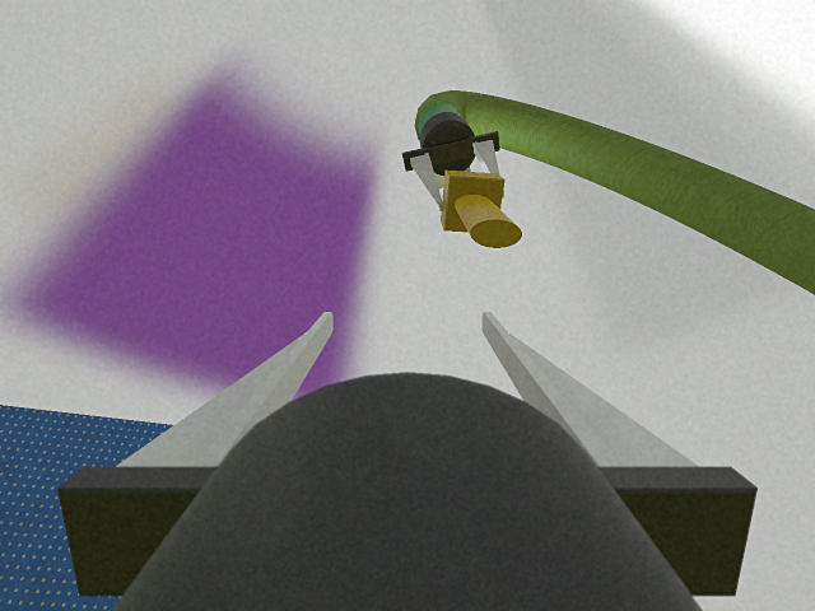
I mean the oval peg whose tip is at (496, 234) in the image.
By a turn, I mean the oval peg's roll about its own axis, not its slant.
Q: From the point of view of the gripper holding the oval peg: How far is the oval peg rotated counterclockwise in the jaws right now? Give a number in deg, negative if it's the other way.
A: 16

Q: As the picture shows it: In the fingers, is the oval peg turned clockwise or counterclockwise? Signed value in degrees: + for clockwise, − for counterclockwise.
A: 16

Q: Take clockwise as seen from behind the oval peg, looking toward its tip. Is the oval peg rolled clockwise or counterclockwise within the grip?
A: counterclockwise
